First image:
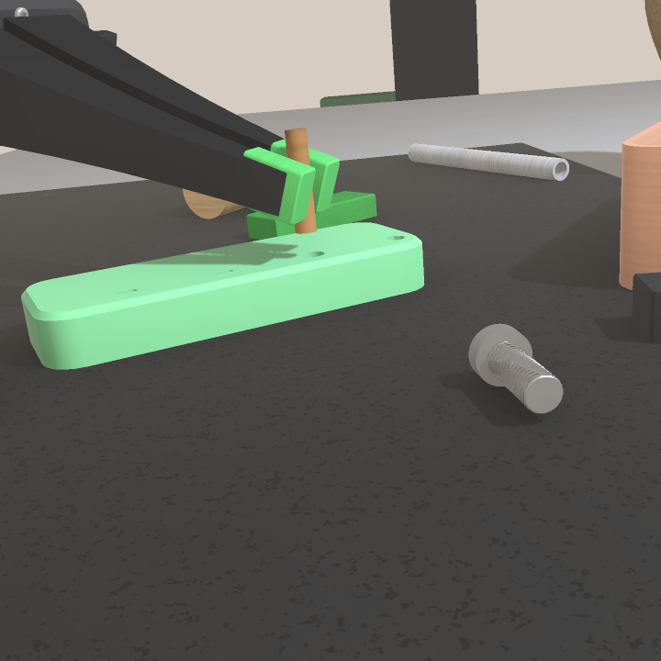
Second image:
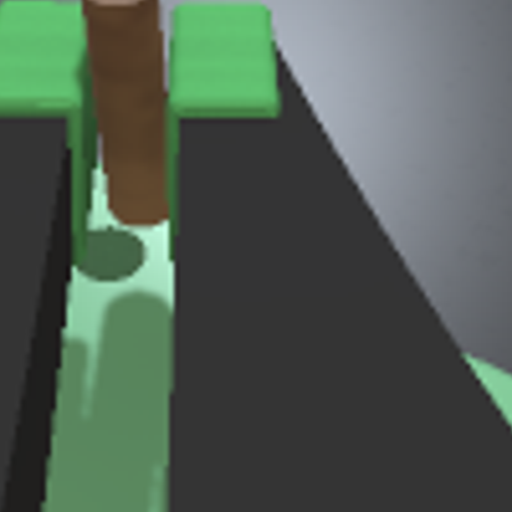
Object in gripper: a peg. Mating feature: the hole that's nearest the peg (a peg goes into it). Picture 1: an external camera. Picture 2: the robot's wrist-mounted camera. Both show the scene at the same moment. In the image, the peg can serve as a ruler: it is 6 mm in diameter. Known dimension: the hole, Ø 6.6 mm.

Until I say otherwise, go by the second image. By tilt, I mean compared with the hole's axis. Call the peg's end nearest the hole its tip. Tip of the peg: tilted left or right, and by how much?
Right by 2°
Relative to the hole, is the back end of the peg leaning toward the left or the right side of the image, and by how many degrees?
Toward the left side, 2 degrees
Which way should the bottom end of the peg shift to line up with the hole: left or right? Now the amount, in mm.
3.2 mm left
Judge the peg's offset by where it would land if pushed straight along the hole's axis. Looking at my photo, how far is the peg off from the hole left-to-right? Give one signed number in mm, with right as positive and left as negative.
+3.2 mm
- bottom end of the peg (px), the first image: (306, 231)
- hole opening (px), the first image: (313, 254)
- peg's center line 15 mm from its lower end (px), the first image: (300, 178)
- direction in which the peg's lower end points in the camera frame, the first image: [0.10, 0.96, 0.28]
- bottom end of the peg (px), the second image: (142, 201)
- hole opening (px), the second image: (108, 253)
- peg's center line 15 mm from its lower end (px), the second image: (130, 90)
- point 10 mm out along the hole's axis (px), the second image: (103, 184)
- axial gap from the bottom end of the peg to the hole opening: 7.3 mm
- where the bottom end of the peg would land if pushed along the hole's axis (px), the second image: (145, 252)
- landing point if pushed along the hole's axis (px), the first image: (308, 257)
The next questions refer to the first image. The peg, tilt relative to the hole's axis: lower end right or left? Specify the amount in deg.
0 degrees
